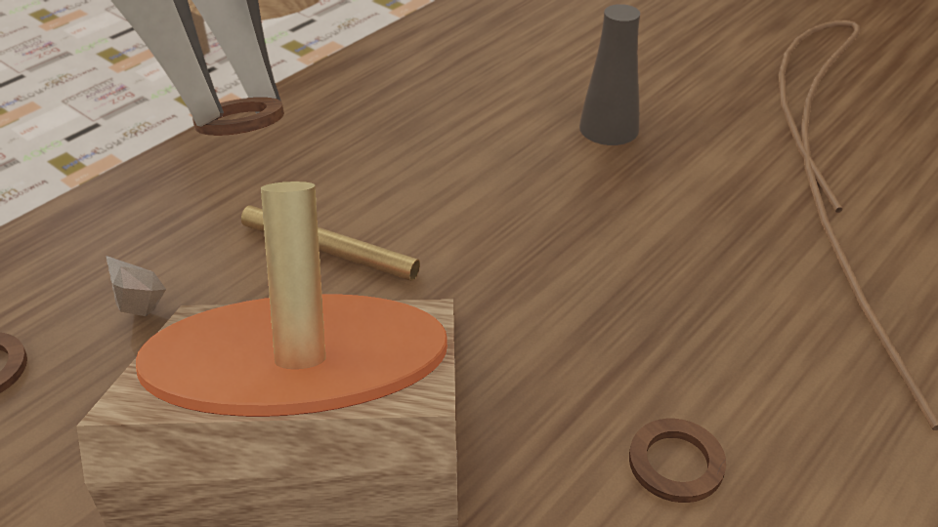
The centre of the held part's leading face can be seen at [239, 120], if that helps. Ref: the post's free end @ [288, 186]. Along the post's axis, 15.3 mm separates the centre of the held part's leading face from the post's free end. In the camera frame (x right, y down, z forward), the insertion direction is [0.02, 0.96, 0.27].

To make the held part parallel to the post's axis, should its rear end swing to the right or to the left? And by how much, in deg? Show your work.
Leading end at [239, 120]
10 mm back along its center line: [234, 95]
If it were straight, that would be at [237, 94]
The difference has a component of 3.3 px to the left
At about 2.68 px/mm, that's 3.3 / 2.68 = 1.2 mm
Its rear end leans asin(1.2 / 10) = 7° that way, so its leading end points to the right
Answer: 7° right
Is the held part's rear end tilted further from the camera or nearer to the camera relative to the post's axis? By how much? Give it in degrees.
9° nearer
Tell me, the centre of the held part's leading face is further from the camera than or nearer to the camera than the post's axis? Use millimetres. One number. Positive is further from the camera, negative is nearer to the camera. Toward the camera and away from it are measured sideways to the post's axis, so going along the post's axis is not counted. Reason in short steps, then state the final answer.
Leading end at [239, 120], post at [288, 186]
Gap along the axis ≈ 15.3 mm
Pushed straight on, it lands at [243, 159]
Its miss has a component of 29.1 px further from the camera
Scale that way ≈ 0.48 px/mm
Offset = 29.1 / 0.48 = 60.6 mm
Answer: +60.6
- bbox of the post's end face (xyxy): [260, 181, 315, 192]
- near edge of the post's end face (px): [289, 191]
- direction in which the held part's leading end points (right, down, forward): [0.10, 0.89, 0.44]
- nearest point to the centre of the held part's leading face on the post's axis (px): [284, 141]
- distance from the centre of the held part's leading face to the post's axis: 63.0 mm
